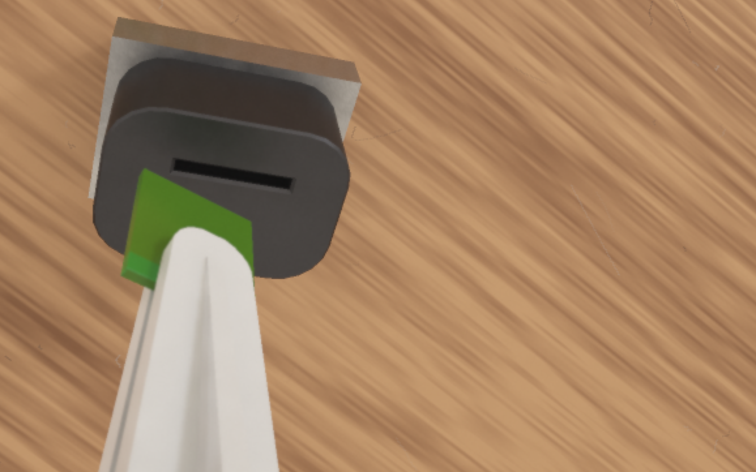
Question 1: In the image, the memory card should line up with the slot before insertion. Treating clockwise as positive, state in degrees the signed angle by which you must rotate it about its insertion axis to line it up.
-19.3°
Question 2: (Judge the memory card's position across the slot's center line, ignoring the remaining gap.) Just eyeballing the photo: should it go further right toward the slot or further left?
It should go further right.
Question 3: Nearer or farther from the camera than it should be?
nearer
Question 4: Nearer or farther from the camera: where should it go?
farther
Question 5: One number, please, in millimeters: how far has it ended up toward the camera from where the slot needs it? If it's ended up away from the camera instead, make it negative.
+1 mm
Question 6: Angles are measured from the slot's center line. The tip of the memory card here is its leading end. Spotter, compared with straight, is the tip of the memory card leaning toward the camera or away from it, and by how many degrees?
Away from the camera, 2.1°
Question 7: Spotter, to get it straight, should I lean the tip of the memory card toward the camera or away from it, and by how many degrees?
Toward the camera, 2.1°
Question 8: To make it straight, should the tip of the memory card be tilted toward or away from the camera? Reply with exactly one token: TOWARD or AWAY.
TOWARD
